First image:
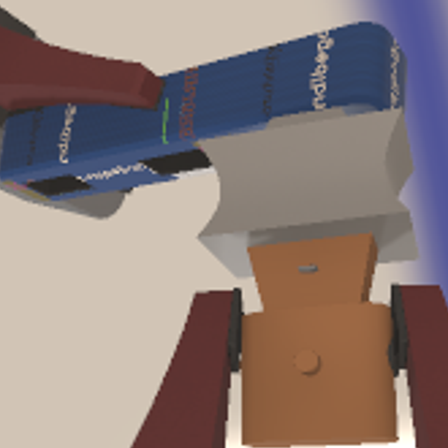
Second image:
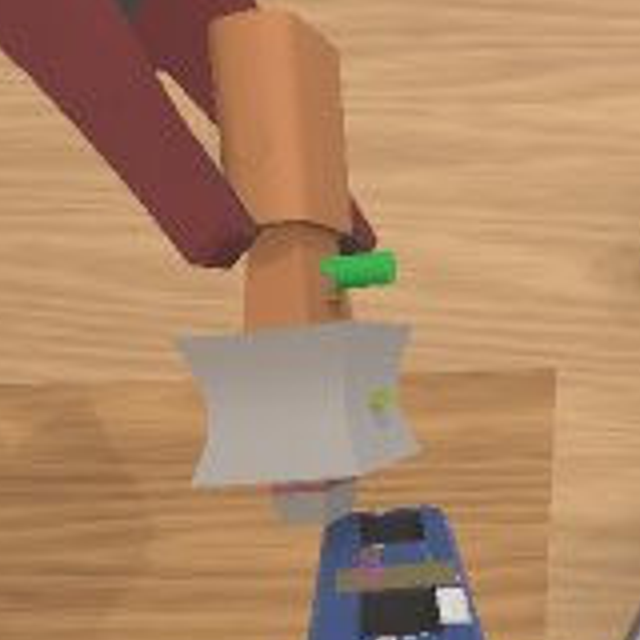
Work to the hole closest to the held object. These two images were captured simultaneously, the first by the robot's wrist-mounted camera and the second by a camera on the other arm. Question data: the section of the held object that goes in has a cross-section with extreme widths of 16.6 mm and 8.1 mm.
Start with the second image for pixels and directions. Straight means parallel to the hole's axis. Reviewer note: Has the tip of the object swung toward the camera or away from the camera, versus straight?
The tip has swung 6° toward the camera.
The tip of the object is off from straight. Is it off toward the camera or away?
toward
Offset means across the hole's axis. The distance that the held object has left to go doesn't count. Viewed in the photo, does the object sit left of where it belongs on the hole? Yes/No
Yes
